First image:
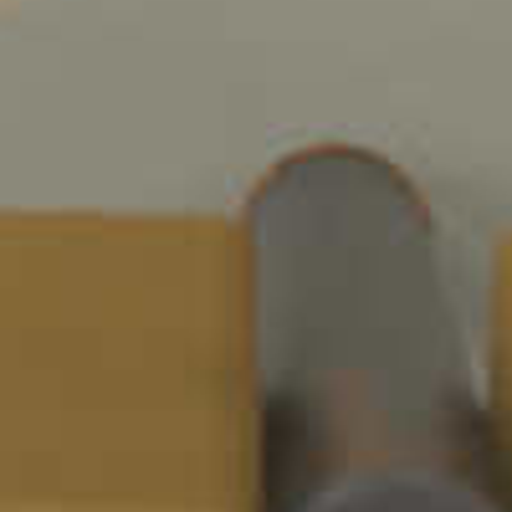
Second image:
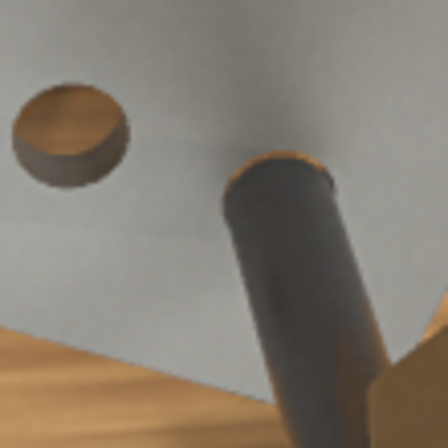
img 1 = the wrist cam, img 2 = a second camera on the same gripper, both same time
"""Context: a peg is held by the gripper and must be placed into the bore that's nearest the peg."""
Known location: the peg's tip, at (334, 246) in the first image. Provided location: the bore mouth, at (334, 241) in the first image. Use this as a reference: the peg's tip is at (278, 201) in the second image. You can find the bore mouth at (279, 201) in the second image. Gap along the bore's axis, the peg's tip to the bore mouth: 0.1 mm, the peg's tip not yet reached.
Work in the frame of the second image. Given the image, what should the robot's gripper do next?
It's lined up and straight, so slide it straight in.
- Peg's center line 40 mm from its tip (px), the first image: (379, 499)
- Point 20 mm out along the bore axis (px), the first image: (354, 350)
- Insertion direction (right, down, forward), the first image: [0.03, -0.17, 0.99]
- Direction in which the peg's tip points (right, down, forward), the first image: [0.03, -0.17, 0.99]
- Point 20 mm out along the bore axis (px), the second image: (333, 380)
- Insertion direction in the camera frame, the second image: [-0.13, -0.56, 0.82]
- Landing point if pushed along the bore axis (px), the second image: (277, 200)
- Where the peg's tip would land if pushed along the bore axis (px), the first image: (334, 245)
